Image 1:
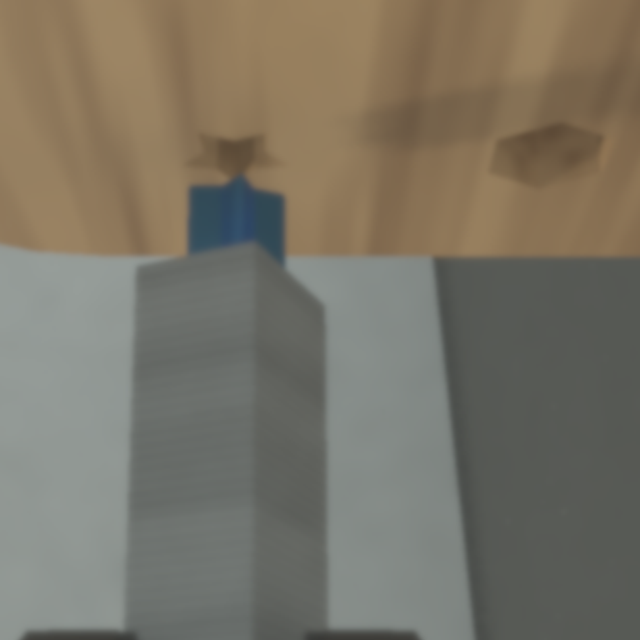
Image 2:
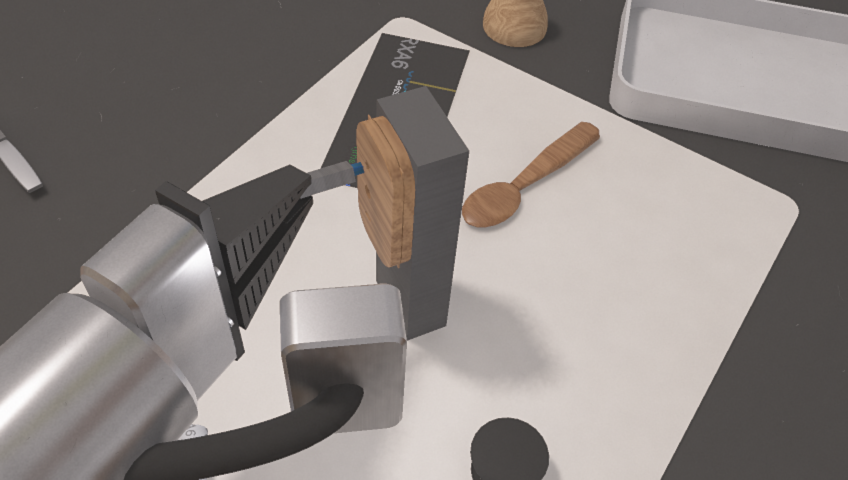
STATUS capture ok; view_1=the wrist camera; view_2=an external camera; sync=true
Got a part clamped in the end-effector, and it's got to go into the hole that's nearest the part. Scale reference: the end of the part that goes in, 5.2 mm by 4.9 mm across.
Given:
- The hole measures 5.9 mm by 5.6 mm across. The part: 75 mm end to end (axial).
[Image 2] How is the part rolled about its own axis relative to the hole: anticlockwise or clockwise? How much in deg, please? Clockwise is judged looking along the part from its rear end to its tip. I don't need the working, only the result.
25.0 degrees anticlockwise
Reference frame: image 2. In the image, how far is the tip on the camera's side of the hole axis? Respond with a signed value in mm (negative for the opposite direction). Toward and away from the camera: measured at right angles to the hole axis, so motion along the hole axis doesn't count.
0.1
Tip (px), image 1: [234, 196]
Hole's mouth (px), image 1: [235, 156]
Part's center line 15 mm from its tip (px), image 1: [231, 465]
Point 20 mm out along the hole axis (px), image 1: [231, 516]
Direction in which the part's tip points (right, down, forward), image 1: [0.00, -0.95, 0.30]
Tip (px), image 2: [362, 167]
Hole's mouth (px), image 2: [367, 166]
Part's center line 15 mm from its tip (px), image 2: [329, 177]
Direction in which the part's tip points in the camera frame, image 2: [0.91, -0.30, 0.29]
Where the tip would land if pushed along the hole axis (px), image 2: [367, 166]
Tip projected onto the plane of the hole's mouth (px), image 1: [235, 155]
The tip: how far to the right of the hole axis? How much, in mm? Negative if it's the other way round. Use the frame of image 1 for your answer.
0.0
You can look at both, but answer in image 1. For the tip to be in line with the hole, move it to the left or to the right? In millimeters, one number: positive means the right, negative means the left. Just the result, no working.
0.0
